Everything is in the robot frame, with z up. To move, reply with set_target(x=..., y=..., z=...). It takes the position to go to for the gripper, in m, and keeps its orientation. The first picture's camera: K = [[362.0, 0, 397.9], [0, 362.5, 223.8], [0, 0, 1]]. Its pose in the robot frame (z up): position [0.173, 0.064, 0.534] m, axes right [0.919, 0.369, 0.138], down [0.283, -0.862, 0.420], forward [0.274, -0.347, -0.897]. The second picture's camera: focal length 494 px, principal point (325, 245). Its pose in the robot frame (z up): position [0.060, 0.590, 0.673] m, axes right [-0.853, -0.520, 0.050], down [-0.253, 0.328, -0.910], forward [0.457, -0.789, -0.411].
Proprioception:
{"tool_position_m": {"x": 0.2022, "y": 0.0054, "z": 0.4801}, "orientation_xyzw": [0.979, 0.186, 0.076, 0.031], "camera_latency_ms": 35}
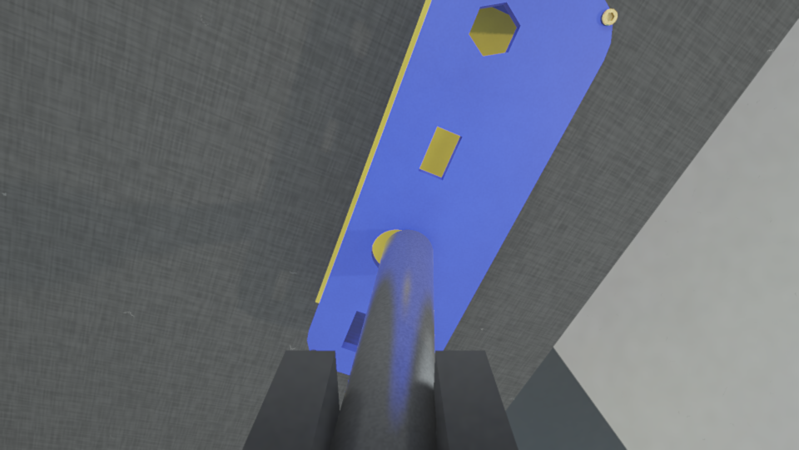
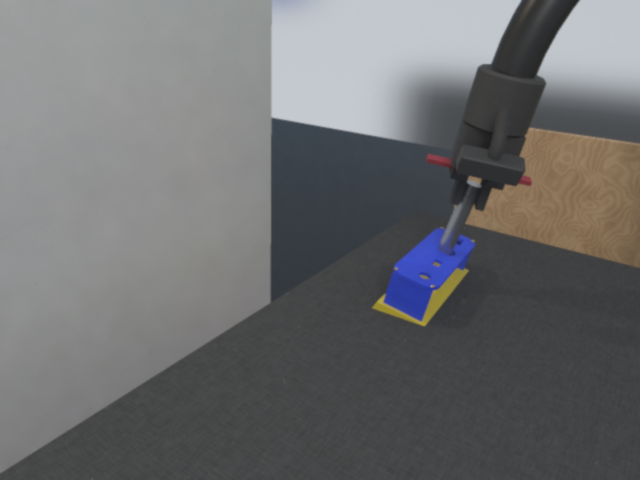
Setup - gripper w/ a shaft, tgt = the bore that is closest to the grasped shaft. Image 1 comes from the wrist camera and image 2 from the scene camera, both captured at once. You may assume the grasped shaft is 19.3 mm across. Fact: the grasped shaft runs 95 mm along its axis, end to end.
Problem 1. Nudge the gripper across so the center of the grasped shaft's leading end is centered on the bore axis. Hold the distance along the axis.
set_target(x=0.1982, y=0.0031, z=0.4794)
